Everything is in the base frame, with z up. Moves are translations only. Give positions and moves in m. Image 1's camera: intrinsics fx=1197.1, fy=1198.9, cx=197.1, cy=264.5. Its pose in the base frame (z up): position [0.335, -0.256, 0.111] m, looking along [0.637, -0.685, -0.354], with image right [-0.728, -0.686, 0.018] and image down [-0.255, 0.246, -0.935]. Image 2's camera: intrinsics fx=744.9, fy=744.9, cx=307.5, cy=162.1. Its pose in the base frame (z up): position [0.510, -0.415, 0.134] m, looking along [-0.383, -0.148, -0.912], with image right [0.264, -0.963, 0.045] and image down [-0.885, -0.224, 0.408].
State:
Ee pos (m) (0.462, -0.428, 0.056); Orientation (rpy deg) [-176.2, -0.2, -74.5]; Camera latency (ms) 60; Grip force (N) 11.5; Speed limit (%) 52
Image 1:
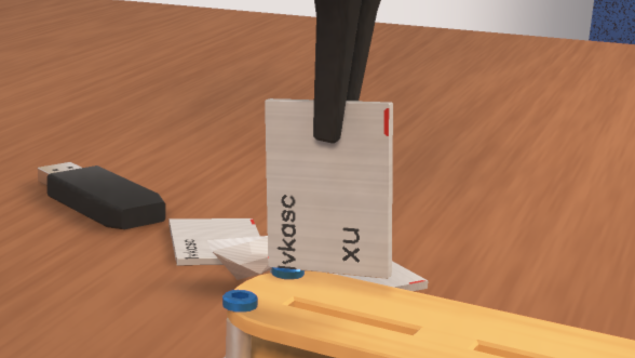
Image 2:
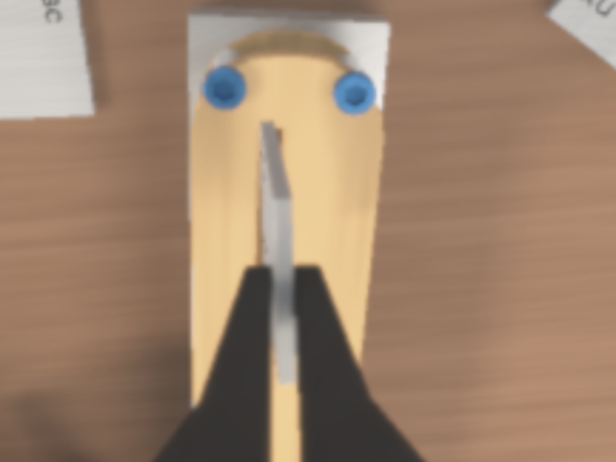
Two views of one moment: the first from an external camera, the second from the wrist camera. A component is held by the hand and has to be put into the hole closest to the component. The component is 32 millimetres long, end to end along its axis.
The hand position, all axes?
(0.462, -0.428, 0.056)

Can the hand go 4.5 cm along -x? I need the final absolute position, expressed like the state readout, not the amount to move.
(0.417, -0.428, 0.056)
